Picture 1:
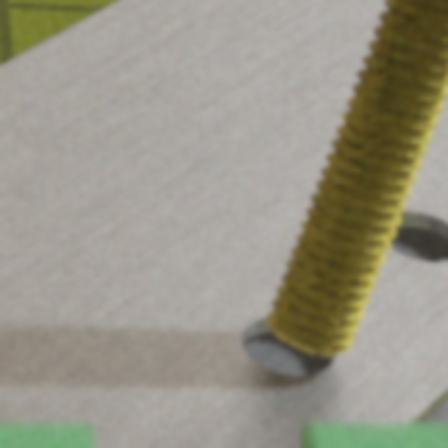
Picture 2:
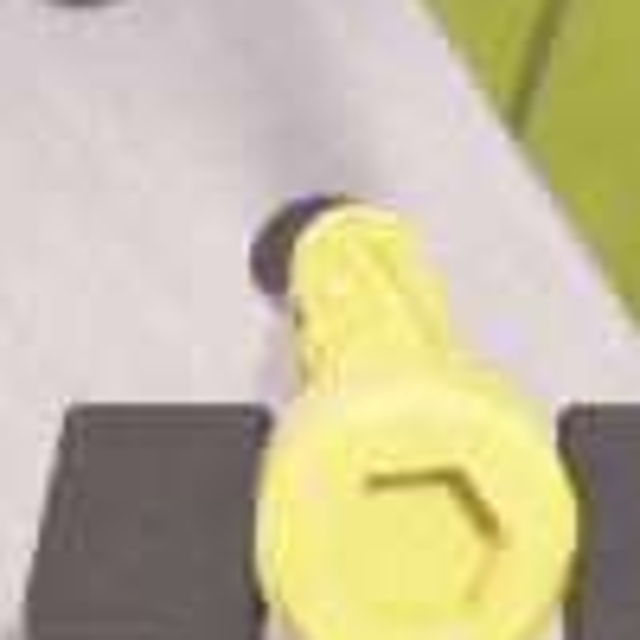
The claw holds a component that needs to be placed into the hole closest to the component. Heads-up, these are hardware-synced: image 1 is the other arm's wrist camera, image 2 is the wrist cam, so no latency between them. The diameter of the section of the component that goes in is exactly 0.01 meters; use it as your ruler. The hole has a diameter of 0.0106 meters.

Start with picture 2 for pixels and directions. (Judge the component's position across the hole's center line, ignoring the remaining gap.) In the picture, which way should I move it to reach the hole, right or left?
left
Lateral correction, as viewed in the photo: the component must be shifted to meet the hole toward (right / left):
Left
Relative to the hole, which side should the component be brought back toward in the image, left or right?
Left
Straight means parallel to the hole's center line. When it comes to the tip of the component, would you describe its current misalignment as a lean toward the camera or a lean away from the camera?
Away
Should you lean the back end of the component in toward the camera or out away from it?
away
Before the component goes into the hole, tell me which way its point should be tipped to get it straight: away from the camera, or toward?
Toward
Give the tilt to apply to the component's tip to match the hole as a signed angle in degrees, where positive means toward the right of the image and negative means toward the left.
-2.5°
